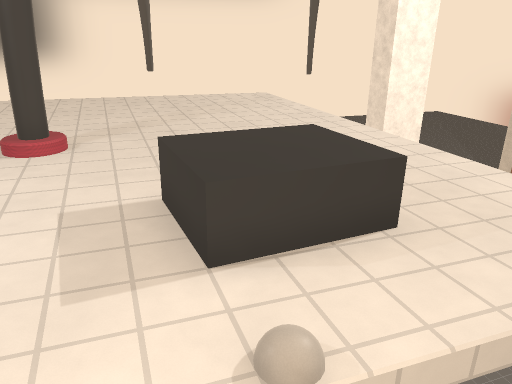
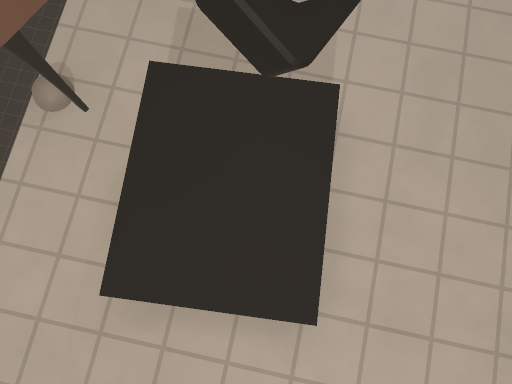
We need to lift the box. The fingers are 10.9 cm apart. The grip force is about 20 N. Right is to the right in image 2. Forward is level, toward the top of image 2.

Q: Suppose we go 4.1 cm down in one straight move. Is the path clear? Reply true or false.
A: true
